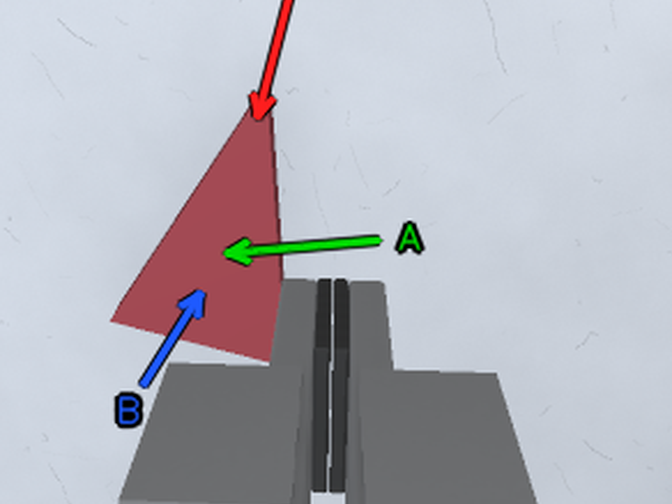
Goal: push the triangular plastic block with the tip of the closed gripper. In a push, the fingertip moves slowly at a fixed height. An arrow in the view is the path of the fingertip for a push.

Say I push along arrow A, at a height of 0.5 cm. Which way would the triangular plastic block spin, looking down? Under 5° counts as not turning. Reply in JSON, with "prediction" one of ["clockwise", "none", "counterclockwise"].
{"prediction": "none"}
